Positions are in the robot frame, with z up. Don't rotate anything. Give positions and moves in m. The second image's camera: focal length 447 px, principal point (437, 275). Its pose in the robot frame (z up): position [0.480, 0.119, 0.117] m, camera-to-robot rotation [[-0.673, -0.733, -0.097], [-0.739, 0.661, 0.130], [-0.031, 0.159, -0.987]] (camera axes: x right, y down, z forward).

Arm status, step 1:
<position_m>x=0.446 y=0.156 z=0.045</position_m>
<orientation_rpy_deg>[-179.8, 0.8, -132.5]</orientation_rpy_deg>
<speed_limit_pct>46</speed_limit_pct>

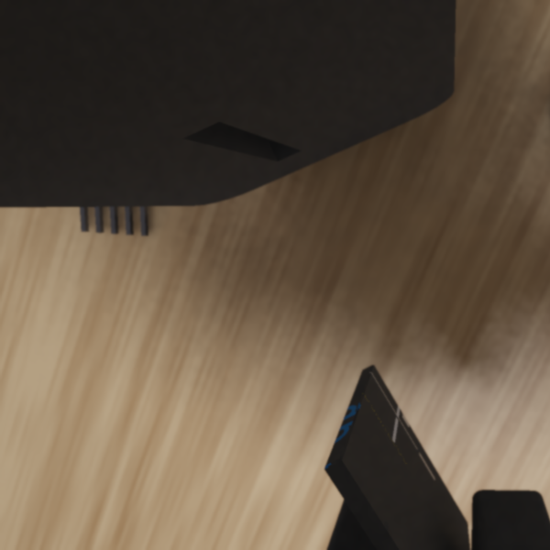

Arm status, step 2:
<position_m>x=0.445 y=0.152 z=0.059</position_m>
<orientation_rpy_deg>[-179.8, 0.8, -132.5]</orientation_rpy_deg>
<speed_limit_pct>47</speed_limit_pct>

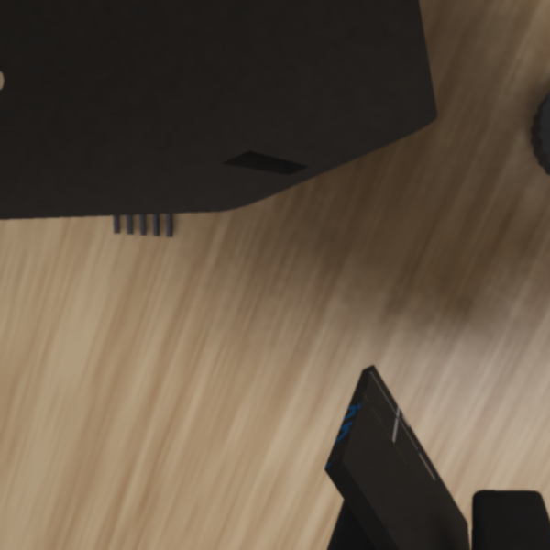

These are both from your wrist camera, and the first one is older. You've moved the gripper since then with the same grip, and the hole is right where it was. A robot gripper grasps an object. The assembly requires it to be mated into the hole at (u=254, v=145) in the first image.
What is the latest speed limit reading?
47%
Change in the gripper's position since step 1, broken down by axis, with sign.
x=-0.001 y=-0.004 z=0.014
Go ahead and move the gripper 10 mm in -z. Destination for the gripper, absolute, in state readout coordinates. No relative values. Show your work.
Now at x=0.445 y=0.152 z=0.059
Move by x=0.000 y=0.000 z=-0.010
x: 0.445 + 0.000 = 0.445
y: 0.152 + 0.000 = 0.152
z: 0.059 - 0.010 = 0.049
=> x=0.445 y=0.152 z=0.049
